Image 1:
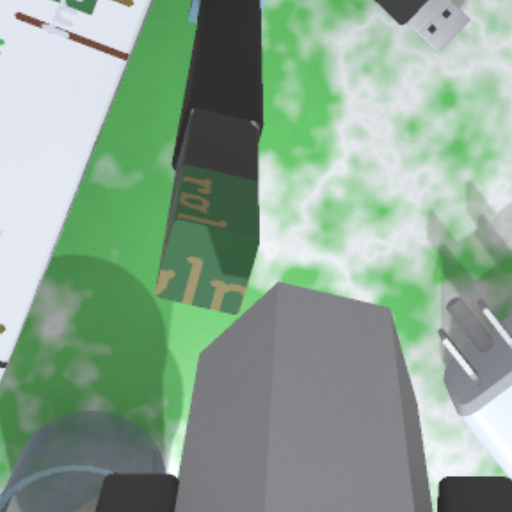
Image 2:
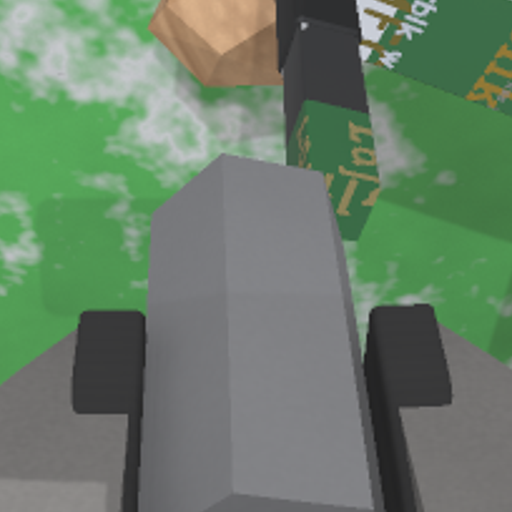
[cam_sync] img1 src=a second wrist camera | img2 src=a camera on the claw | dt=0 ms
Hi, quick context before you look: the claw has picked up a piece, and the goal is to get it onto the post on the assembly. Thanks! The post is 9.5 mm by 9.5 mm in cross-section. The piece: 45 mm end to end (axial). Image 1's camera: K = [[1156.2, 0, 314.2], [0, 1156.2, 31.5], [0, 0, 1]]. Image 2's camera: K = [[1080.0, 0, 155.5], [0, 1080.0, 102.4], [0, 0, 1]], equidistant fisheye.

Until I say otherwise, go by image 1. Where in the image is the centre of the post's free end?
[207, 267]
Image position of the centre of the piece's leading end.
[309, 377]
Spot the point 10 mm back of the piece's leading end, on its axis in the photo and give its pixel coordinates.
[308, 439]
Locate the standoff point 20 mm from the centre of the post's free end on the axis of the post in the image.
[198, 368]
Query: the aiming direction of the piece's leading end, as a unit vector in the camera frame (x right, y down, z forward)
[0.00, -0.29, 0.96]
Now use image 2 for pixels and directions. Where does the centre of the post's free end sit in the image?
[333, 206]
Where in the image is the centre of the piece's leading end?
[249, 229]
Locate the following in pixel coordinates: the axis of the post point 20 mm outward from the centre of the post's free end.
[342, 320]
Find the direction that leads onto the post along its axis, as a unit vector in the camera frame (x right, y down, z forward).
[0.08, -0.55, 0.83]
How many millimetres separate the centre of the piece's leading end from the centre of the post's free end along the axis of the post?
12 mm
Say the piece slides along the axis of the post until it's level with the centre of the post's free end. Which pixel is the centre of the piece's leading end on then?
[250, 166]
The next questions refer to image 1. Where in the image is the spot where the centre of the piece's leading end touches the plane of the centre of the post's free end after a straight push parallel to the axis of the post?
[304, 317]
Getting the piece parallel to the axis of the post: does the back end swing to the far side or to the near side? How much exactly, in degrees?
1 degree to the near side
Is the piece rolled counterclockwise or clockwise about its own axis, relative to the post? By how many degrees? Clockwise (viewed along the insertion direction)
1 degree counterclockwise
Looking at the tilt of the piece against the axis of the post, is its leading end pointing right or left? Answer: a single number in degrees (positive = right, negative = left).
3
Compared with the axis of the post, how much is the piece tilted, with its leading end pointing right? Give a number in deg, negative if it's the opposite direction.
3
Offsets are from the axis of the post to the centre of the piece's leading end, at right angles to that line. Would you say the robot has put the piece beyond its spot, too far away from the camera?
Yes
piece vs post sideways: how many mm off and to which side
11 mm, right
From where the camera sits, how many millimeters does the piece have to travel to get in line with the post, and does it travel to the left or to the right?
11 mm, to the left
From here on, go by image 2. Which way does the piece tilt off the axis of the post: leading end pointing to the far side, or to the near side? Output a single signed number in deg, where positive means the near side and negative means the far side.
-1
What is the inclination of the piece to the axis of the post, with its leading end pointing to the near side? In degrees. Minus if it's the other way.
-1
